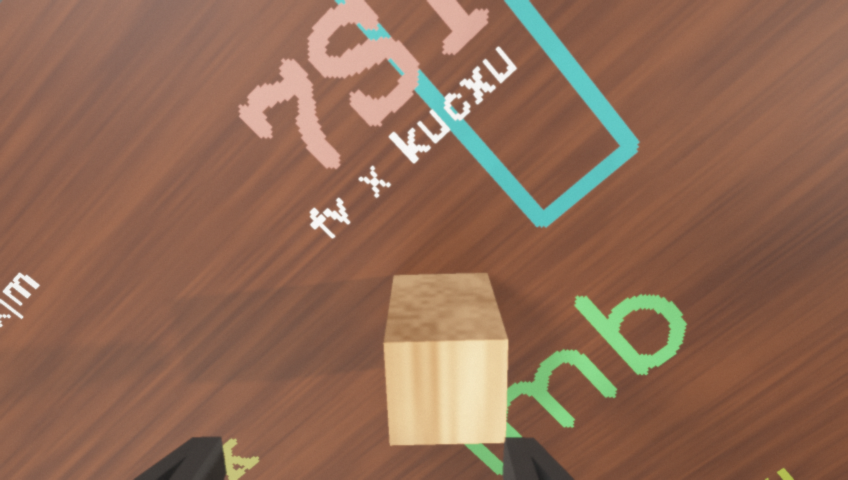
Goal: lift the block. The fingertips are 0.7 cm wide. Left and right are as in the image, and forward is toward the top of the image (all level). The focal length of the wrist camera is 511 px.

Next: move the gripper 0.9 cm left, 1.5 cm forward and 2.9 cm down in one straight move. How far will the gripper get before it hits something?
About 1.9 cm
